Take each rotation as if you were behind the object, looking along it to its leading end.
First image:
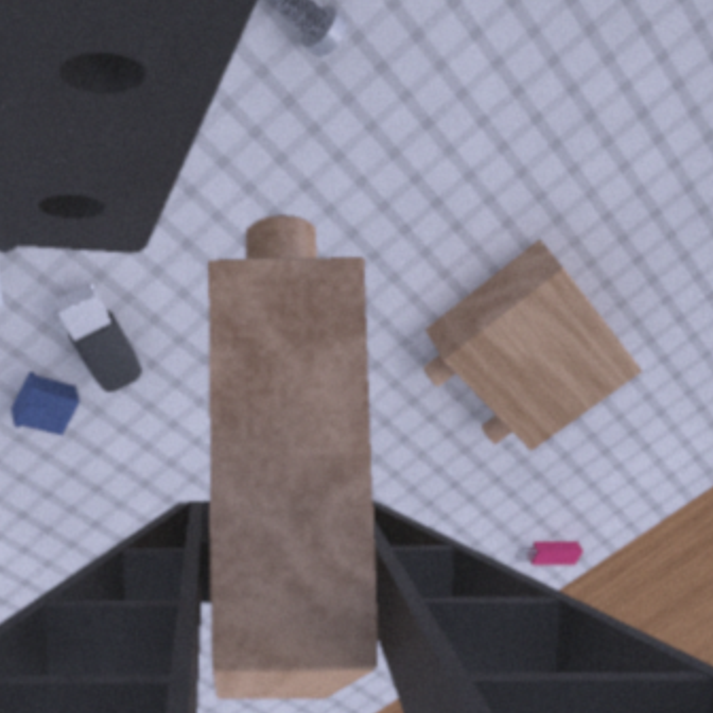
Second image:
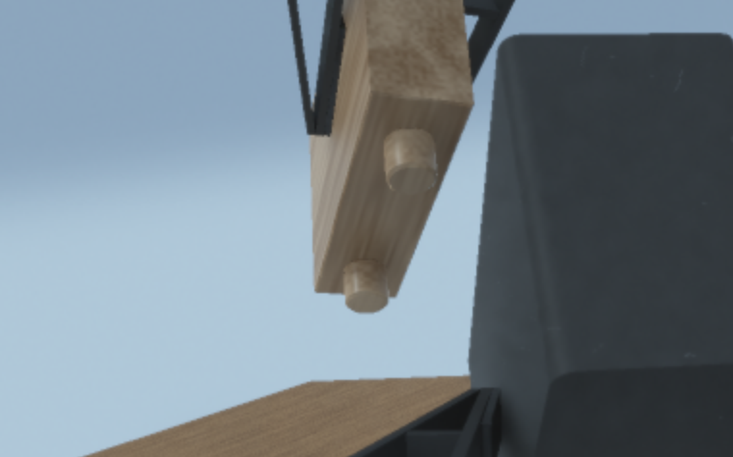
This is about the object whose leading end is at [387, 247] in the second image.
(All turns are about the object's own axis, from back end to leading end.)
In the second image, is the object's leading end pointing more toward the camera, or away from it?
toward

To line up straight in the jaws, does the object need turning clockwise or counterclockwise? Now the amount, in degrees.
0°
